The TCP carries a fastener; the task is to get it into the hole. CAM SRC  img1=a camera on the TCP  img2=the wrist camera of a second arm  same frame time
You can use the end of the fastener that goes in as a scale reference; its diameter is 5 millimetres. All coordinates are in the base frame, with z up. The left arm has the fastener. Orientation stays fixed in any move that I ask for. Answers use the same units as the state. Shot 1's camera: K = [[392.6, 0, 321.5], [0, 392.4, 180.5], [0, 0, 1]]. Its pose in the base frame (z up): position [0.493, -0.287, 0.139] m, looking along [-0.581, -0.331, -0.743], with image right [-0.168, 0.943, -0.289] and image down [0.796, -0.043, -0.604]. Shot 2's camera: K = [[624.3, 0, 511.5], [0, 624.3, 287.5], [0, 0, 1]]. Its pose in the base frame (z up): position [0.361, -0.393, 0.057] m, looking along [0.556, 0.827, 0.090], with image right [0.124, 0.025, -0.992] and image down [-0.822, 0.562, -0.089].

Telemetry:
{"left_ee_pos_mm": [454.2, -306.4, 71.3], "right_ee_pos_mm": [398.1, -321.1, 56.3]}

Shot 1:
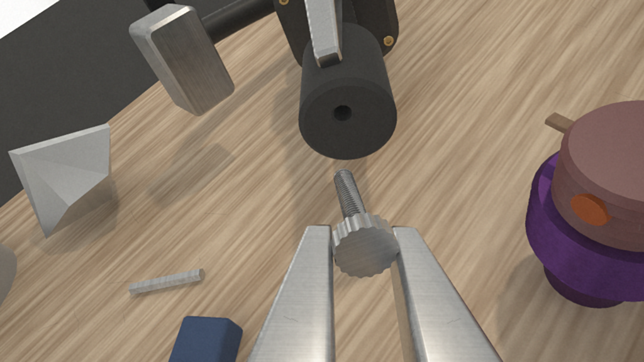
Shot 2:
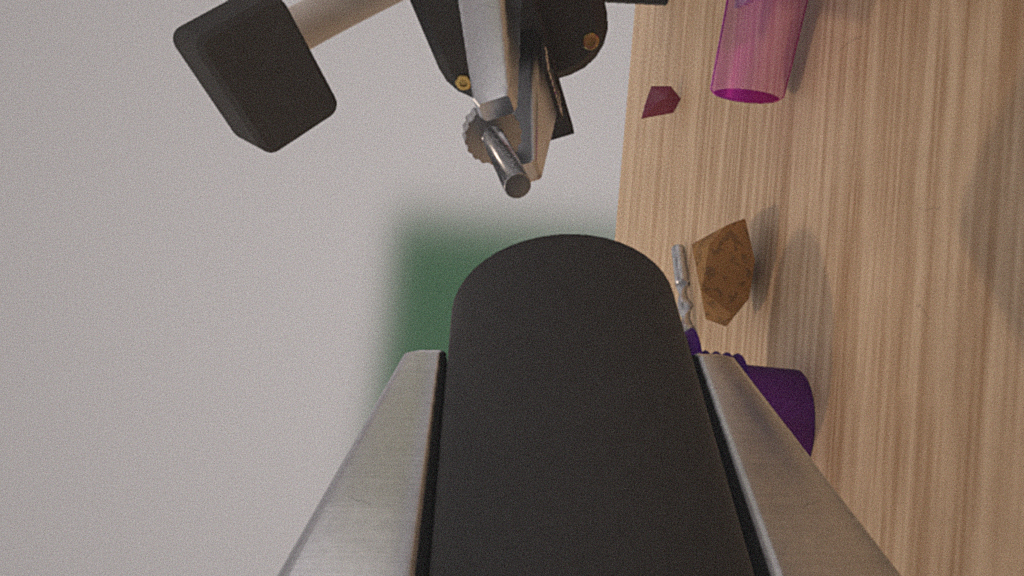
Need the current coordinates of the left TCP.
[454.2, -306.4, 71.3]

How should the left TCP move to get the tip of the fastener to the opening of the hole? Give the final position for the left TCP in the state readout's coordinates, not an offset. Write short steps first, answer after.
Now at [454.2, -306.4, 71.3]
Move by [-28.3, -5.5, -5.5]
x: 454.2 - 28.3 = 425.9
y: -306.4 - 5.5 = -311.9
z: 71.3 - 5.5 = 65.8
So: [425.9, -311.9, 65.8]
